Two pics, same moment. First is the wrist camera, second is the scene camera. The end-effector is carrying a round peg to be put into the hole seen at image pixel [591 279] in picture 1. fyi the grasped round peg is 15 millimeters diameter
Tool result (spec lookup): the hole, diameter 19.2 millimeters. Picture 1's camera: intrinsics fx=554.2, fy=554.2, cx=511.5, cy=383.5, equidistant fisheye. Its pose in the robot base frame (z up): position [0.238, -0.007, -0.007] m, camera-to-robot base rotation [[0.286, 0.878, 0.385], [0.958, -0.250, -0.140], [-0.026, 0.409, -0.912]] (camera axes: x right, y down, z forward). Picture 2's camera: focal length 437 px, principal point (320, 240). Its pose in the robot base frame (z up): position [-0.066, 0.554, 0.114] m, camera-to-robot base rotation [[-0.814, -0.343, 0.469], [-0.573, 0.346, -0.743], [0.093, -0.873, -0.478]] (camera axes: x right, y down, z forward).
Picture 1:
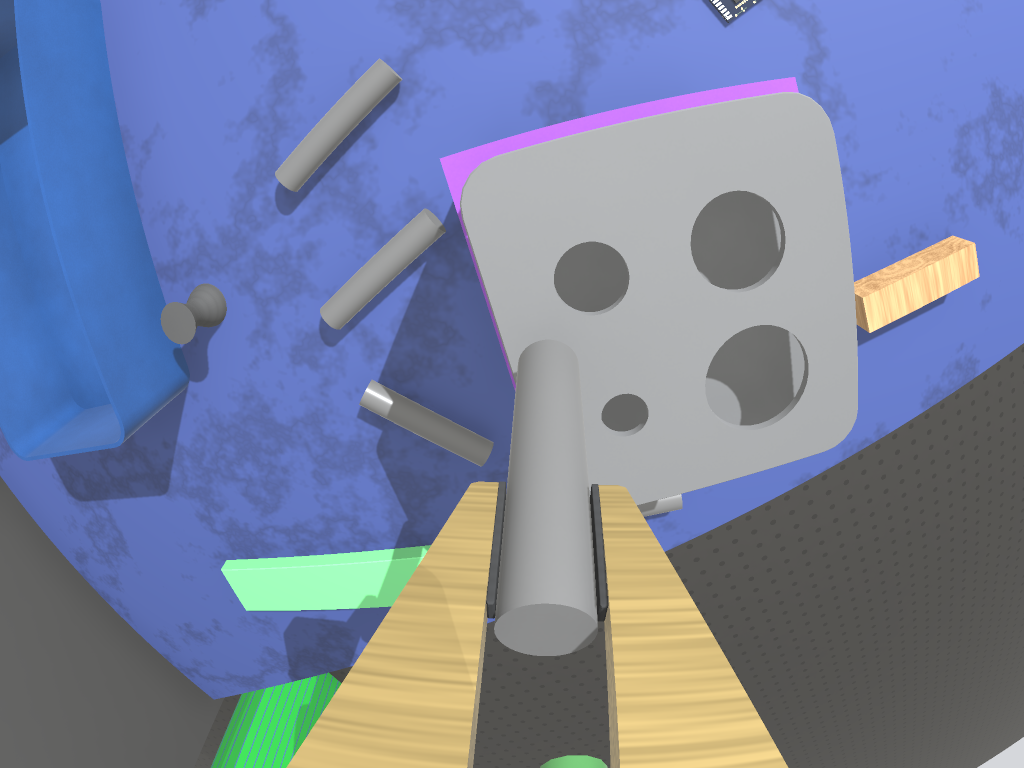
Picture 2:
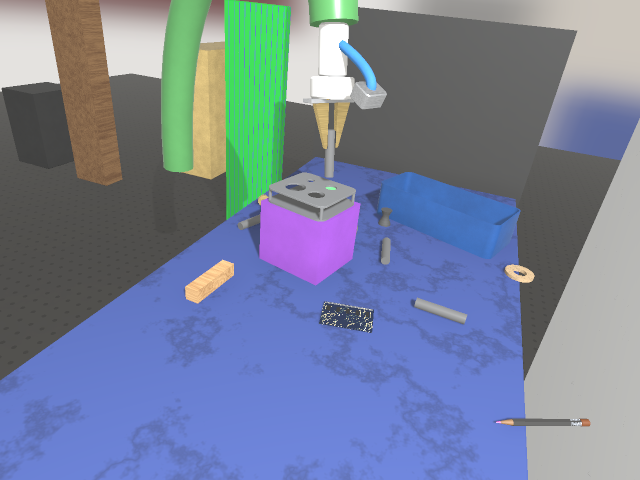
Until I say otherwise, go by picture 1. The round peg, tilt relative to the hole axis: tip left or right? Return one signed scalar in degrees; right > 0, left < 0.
4

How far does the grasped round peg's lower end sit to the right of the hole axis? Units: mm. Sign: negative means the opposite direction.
-15.6

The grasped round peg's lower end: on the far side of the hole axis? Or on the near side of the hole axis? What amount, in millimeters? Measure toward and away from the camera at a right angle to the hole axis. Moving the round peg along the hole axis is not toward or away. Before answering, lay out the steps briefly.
Picture 1: tip at (548, 366), hole at (591, 279)
Picture 2: tip at (328, 176), hole at (330, 187)
Let g be the gap along the axis, d the offset away from picture 1's camera, and s the offset to the right in picture 1
s ≈ -15.6 mm
In picture 1 it looks 14.7 mm out along the axis: 0.25 g + 0.94 d + 0.21 s = 14.7
In picture 2 it looks 17.2 mm out along the axis: 0.93 g + 0.2 d - 0.31 s = 17.2
Solving: g = 9.7 mm, d = 16.5 mm
=> Far side, 16.5 mm

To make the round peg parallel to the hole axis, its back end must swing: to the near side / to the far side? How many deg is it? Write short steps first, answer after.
Tip at (548, 366)
50 mm back along its center line: (547, 515)
If it were straight, that would be at (558, 481)
The difference has a component of 33.9 px to the far side
At about 4.76 px/mm, that's 33.9 / 4.76 = 7.1 mm
Its back end leans asin(7.1 / 50) = 8° that way, so its tip points to the near side
=> Near side, 8 deg
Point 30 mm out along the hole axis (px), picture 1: (608, 313)
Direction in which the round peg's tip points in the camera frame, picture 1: [0.05, -0.54, 0.84]
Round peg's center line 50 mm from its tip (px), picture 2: (329, 145)
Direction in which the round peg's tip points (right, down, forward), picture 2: [-0.02, 0.94, 0.35]
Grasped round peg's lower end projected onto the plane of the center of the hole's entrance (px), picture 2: (328, 182)
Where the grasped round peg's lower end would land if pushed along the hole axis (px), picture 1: (547, 352)

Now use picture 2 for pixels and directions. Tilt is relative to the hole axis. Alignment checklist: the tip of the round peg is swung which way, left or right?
right

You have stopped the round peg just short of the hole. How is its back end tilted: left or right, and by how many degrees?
Left, 5°
